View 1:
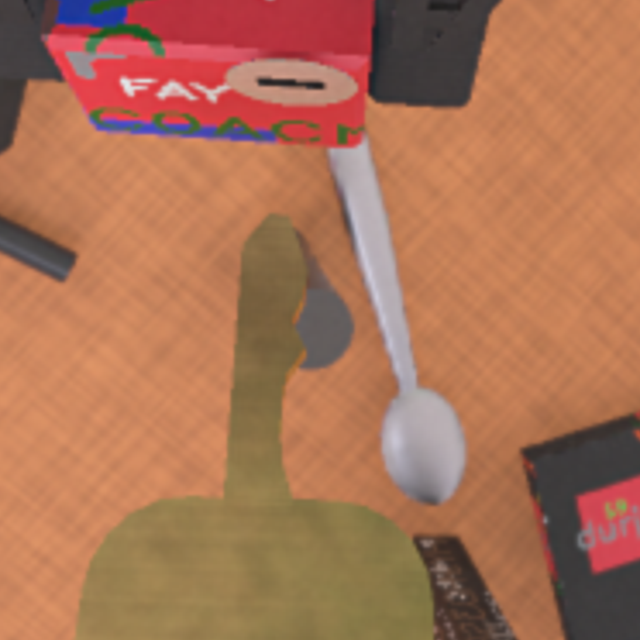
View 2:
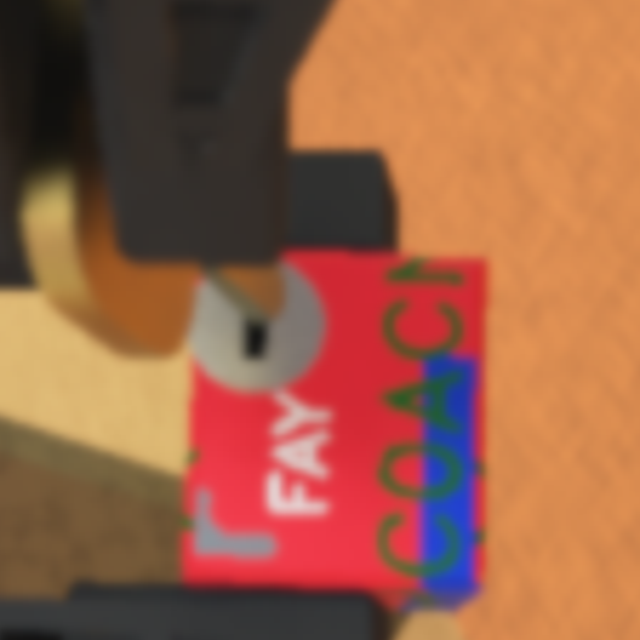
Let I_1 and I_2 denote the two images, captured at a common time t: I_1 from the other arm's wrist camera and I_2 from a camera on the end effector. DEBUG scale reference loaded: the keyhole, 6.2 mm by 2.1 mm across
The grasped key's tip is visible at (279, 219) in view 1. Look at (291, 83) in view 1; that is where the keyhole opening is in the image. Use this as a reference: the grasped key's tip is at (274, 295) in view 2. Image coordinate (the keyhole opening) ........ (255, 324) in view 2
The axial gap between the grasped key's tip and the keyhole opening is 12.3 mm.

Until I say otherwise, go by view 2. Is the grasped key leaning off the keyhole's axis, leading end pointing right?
Yes
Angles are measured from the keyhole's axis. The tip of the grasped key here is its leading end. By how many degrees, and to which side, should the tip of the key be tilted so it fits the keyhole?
15.9° to the left
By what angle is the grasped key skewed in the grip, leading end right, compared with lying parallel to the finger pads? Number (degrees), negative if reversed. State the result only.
+14.9
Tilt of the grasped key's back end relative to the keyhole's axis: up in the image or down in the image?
Up
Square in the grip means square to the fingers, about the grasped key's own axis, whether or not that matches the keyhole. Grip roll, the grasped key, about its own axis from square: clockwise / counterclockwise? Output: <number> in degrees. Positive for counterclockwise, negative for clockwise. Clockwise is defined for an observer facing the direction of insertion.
-0.5
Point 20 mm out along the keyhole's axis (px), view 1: (272, 304)
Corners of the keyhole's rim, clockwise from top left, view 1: (256, 76), (325, 81), (325, 89), (257, 84)
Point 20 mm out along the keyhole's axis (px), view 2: (257, 271)
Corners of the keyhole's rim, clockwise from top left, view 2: (244, 288), (269, 289), (266, 360), (241, 359)
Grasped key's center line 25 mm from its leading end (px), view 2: (182, 202)
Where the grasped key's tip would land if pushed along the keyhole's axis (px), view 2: (272, 326)
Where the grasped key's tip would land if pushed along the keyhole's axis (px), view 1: (290, 88)
